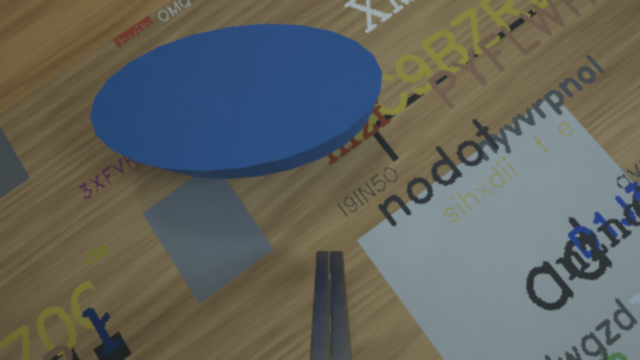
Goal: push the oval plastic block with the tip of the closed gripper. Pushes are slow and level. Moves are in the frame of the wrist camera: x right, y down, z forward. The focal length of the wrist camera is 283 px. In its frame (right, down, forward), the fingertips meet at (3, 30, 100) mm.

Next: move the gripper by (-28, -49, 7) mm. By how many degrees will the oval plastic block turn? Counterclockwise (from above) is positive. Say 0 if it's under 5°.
0

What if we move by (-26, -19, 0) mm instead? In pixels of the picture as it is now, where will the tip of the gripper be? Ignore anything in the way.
(256, 208)
